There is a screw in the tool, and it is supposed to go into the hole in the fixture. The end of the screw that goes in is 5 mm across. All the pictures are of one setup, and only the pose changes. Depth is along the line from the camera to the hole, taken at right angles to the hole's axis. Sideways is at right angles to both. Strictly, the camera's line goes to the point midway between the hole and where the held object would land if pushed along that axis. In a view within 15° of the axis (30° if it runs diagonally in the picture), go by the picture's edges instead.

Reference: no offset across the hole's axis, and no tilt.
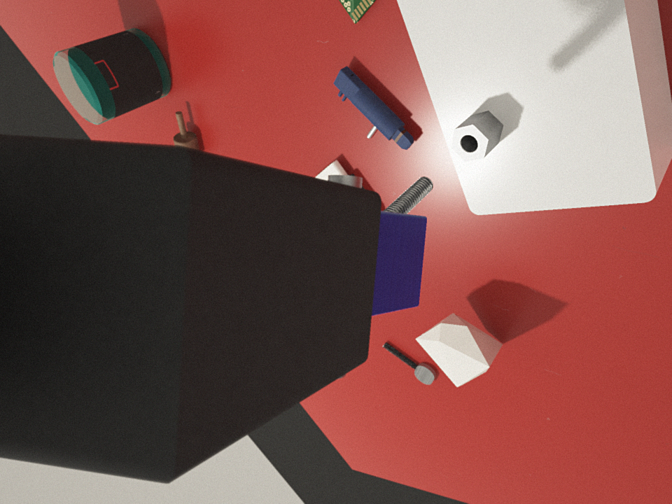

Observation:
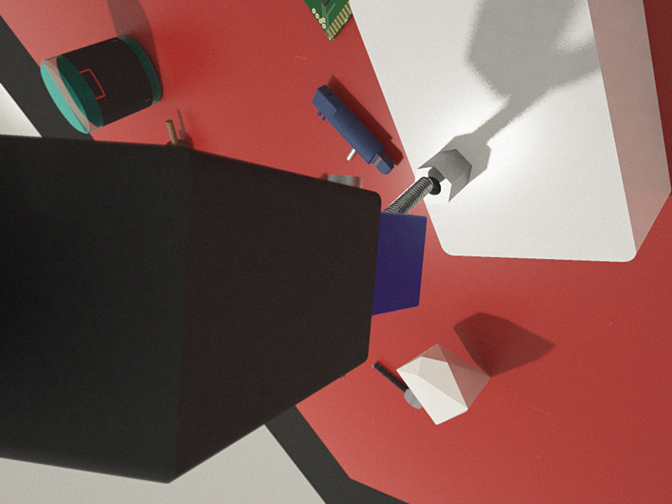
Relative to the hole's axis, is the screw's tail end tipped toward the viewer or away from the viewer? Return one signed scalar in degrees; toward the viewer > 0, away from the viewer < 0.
+3

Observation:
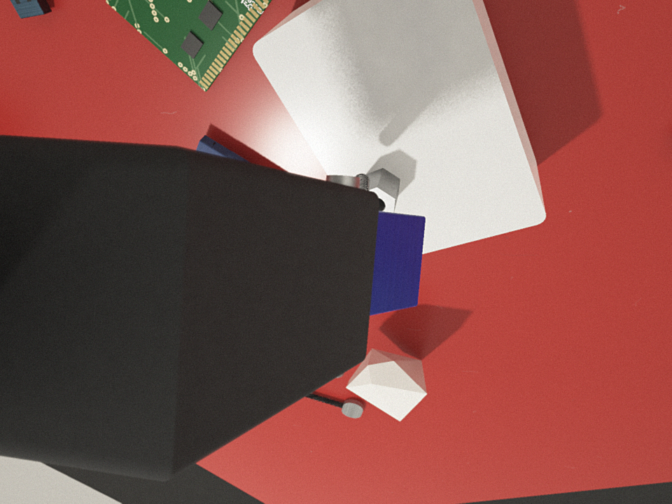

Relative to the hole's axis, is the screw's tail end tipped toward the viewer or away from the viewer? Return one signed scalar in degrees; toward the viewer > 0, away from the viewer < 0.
+5
